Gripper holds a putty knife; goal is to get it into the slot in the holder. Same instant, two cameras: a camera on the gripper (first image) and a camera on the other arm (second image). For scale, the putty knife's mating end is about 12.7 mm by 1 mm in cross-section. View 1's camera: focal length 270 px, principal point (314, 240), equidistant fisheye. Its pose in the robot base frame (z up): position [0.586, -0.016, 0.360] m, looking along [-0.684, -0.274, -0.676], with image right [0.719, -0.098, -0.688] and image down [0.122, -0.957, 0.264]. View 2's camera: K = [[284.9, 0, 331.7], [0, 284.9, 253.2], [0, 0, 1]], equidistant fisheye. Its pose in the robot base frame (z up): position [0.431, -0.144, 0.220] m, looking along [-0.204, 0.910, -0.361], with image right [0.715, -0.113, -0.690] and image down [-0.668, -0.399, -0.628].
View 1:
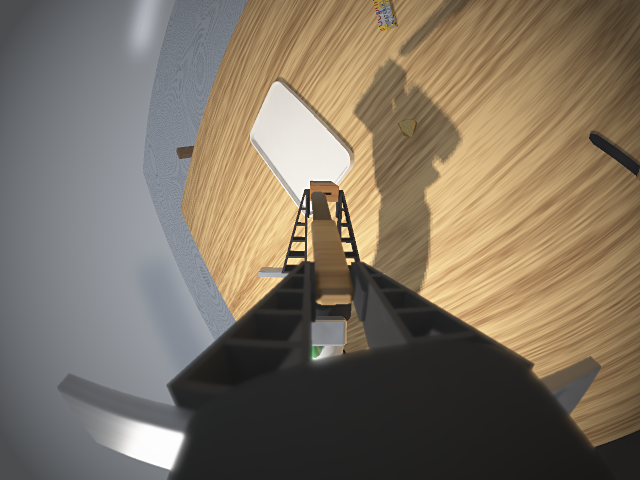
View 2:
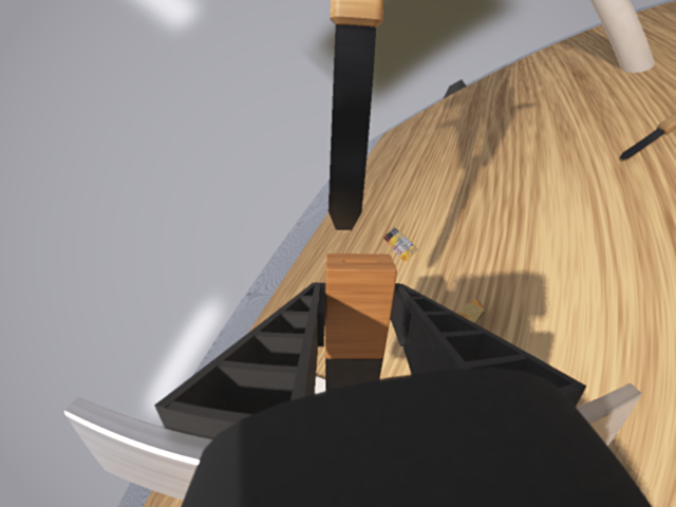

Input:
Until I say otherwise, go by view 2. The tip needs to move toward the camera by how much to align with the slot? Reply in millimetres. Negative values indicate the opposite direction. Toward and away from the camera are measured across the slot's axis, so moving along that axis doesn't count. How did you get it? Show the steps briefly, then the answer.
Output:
Tip at (343, 229), slot at (360, 261)
Gap along the axis ≈ 12.0 mm
Pushed straight in, it lands at (342, 258)
Its miss has a component of 2.2 px away from the camera
Scale that way ≈ 1.04 px/mm
Offset = 2.2 / 1.04 = 2.1 mm
Answer: 2.1
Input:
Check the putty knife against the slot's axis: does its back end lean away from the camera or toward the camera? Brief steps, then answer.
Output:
If it were straight, the putty knife would be seen about 71° from end-on
It's seen about 60° from end-on
Its back end leans 71 - 60 = 11° toward the camera, so its tip points away from the camera
Answer: toward
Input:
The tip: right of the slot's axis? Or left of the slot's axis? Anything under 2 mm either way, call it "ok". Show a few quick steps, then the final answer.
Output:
Tip at (343, 229), slot at (360, 261)
Gap along the axis ≈ 12.0 mm
Pushed straight in, it lands at (342, 258)
Its miss has a component of 17.8 px left
Scale that way ≈ 2.49 px/mm
Offset = 17.8 / 2.49 = 7.1 mm
Answer: left
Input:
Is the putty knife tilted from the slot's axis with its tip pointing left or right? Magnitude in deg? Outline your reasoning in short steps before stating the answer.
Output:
Tip at (343, 229)
50 mm back along its center line: (352, 97)
If it were straight, that would be at (347, 98)
The difference has a component of 5.4 px right
At about 2.96 px/mm, that's 5.4 / 2.96 = 1.8 mm
Its back end leans asin(1.8 / 50) = 2° that way, so its tip points left
Answer: 2 degrees left
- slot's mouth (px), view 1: (324, 193)
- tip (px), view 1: (317, 191)
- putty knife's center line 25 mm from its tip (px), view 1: (319, 200)
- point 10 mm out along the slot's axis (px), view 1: (325, 194)
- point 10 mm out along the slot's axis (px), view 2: (361, 237)
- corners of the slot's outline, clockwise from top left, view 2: (343, 259), (377, 260), (377, 262), (343, 262)
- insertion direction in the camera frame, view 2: [-0.02, 0.92, 0.40]
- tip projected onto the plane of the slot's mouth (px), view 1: (317, 190)
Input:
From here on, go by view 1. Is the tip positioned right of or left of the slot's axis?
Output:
left
